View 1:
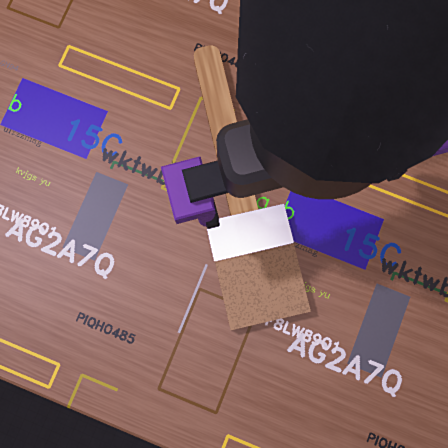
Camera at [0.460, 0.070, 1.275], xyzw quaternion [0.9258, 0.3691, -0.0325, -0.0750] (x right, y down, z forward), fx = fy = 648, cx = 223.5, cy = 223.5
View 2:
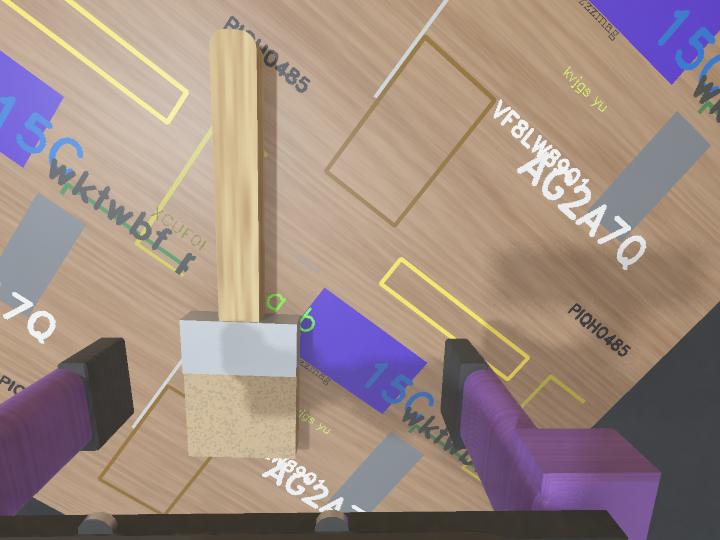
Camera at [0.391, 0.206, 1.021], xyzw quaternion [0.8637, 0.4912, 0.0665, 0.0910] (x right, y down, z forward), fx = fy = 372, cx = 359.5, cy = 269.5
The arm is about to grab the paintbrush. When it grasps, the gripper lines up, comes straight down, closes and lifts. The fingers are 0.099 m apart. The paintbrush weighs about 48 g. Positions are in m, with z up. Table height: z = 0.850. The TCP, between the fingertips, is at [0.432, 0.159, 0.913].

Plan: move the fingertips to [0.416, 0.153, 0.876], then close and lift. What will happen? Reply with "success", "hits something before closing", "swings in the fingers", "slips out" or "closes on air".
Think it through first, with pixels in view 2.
Open fingertips: [146, 305] and [390, 307]
Their height above the table: 0.026 m
Way in: clear.
Between the pads: nothing. They close 0.013 m short of it.
Answer: closes on air
